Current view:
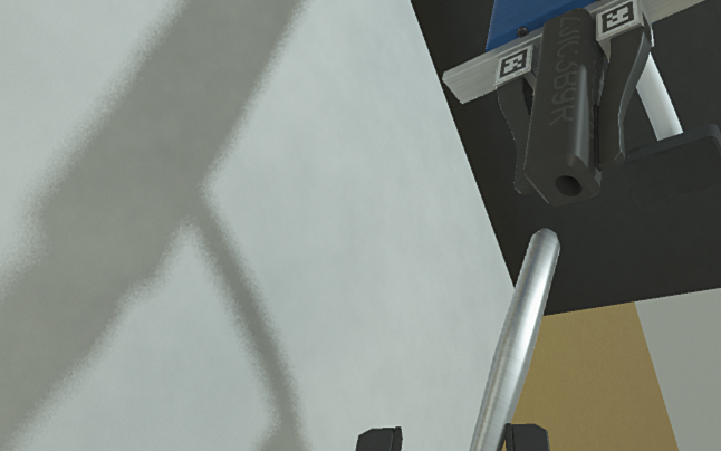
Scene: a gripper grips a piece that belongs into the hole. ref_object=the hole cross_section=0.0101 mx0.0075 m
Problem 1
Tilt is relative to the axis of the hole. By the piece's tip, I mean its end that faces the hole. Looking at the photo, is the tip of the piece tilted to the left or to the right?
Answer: To the right.
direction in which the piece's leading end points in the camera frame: [0.26, -0.60, 0.76]
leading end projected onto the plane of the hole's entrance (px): (552,187)
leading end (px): (548,234)
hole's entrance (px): (568,186)
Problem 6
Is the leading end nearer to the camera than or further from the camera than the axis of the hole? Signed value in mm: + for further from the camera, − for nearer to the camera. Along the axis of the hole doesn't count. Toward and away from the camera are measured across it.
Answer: 1
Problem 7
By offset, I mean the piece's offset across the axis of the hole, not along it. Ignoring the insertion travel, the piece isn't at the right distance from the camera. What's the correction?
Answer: Bring it closer to the camera.
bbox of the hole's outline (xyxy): [554, 175, 582, 196]
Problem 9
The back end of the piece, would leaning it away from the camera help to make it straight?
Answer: Yes
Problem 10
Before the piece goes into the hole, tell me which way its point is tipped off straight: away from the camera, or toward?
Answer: Away
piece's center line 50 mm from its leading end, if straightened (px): (532,406)
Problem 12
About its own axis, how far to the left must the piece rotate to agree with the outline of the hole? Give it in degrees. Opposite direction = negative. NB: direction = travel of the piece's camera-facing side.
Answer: -33
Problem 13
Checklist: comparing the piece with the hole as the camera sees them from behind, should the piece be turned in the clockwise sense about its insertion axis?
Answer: Yes
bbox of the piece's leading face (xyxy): [539, 228, 556, 240]
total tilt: 15 degrees
